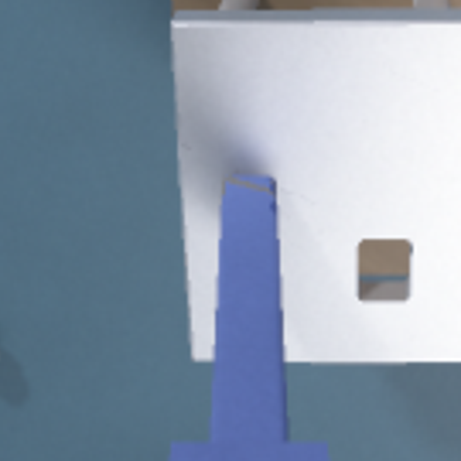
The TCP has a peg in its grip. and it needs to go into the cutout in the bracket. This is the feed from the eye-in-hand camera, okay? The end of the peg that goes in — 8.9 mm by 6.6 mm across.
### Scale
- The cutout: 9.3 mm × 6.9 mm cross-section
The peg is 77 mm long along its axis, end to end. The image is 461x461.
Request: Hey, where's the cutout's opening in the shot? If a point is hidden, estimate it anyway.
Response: (384, 270)

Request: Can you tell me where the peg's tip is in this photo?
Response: (249, 208)

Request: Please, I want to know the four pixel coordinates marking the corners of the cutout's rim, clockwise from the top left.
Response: (357, 239), (412, 238), (411, 301), (357, 302)

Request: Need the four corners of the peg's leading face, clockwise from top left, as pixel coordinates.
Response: (222, 176), (276, 176), (275, 240), (222, 240)

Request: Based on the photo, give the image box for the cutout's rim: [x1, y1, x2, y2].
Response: [357, 238, 412, 302]

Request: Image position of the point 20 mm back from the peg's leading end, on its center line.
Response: (249, 292)

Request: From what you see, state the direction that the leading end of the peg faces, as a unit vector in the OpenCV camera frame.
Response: [0.00, -0.28, 0.96]

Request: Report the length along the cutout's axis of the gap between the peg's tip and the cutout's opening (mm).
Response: 1.5

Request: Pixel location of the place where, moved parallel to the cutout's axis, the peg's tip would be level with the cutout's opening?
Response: (250, 203)

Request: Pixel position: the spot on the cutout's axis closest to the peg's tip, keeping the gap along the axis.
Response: (384, 276)

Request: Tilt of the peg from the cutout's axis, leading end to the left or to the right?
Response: left

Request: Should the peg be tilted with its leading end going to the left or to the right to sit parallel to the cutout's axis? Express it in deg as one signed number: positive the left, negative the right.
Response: -5

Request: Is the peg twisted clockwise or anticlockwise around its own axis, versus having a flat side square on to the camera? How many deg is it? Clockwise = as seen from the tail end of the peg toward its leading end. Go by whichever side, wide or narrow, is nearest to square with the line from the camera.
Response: 0 degrees

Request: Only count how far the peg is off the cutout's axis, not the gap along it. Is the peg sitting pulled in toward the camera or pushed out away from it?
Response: Pulled in toward the camera, 8.3 mm.

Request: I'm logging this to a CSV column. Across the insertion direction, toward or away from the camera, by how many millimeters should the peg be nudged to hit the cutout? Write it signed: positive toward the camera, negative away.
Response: -8.3
